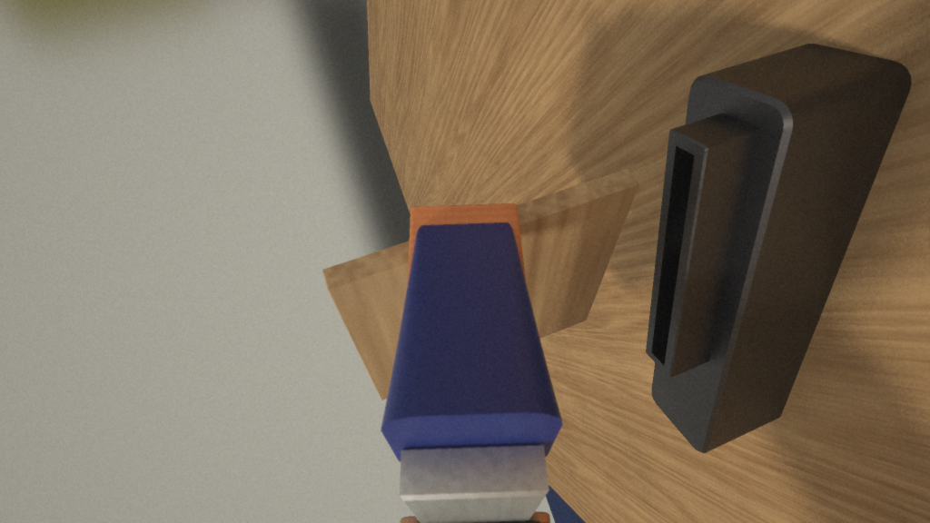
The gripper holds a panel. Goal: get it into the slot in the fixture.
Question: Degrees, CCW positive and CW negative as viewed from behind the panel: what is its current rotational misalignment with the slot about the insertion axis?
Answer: -20°
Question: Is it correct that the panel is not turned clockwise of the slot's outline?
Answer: No
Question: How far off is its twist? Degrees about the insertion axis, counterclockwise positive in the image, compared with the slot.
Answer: -20
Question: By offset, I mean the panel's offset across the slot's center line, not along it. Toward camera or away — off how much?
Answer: 14 mm away from the camera.
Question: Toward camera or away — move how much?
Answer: 14 mm toward the camera.
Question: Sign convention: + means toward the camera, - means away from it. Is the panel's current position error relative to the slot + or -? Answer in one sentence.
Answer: The error is -.
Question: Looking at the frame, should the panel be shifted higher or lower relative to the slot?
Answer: Lower
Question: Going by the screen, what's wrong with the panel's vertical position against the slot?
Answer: It's high
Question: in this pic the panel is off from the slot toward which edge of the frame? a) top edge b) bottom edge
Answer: a
